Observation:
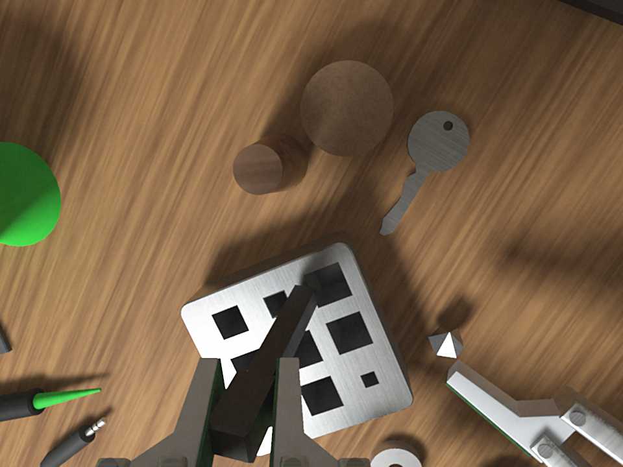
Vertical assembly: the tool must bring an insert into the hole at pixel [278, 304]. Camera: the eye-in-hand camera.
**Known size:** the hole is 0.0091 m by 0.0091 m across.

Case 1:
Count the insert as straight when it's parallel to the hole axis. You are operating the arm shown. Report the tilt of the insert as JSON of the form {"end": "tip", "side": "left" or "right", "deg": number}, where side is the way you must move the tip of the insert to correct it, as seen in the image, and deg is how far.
{"end": "tip", "side": "left", "deg": 6}

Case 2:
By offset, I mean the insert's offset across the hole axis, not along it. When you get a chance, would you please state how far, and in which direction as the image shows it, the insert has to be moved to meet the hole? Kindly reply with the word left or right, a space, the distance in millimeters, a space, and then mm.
left 9 mm

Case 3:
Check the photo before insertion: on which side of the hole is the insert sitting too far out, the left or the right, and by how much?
The right, 9 mm

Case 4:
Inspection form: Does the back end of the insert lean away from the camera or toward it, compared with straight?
The back end leans 18° away from the camera.

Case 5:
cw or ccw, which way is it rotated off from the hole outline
cw

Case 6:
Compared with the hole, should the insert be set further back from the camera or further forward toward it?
Further back
